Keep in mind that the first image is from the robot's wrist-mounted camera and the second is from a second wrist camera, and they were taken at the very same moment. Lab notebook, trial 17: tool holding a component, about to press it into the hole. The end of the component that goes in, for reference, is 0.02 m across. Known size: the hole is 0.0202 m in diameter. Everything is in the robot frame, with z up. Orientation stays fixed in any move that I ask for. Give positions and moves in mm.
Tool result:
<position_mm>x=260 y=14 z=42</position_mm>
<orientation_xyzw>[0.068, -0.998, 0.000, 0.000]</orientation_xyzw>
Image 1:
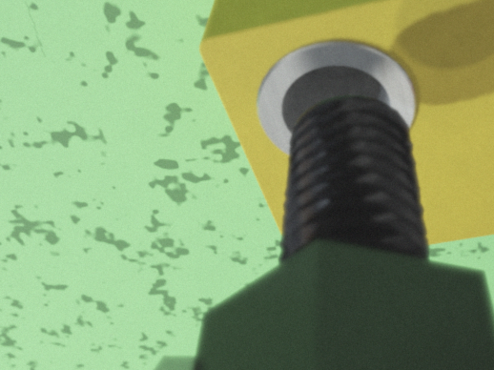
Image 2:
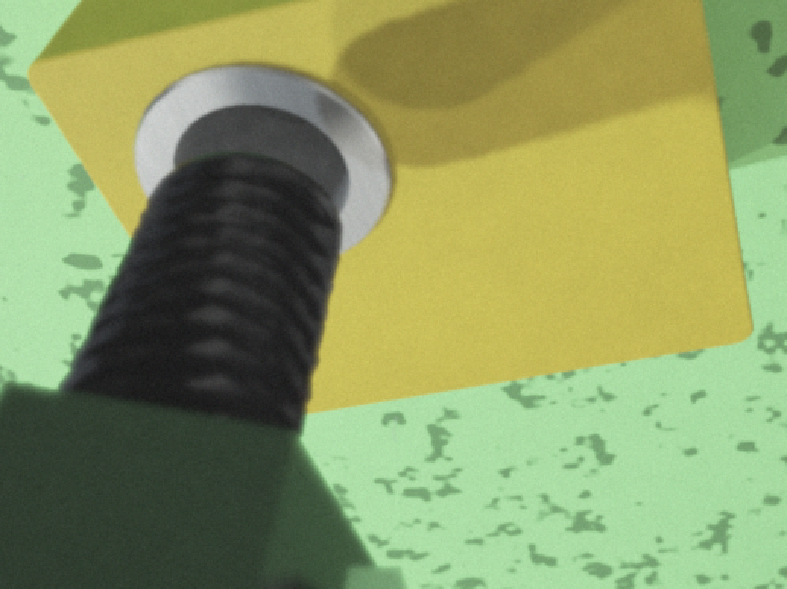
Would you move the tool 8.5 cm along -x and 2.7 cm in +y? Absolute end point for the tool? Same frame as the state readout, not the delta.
x=175 y=41 z=42
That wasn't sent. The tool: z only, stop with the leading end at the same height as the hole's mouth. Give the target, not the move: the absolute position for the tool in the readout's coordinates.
x=260 y=14 z=29
